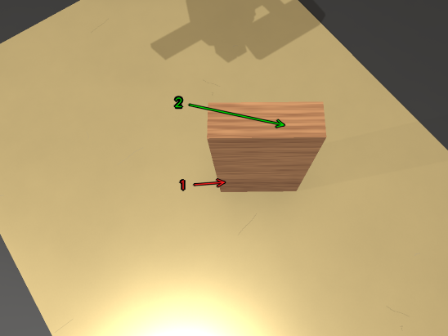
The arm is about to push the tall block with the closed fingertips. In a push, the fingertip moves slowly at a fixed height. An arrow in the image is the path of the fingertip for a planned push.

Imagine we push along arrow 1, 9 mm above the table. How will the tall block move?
It slides along with almost no turn.

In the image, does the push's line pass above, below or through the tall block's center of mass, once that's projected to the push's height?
Through it

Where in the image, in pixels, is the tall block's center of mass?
(261, 156)

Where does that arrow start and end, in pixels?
From (194, 184) to (224, 182)
